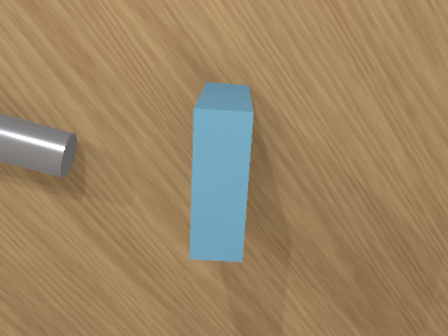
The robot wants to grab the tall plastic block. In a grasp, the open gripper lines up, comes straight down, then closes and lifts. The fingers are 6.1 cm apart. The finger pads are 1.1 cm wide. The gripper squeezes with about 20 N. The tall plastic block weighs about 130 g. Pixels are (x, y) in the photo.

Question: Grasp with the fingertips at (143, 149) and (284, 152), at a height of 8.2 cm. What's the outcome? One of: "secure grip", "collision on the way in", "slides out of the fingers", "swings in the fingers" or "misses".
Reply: secure grip
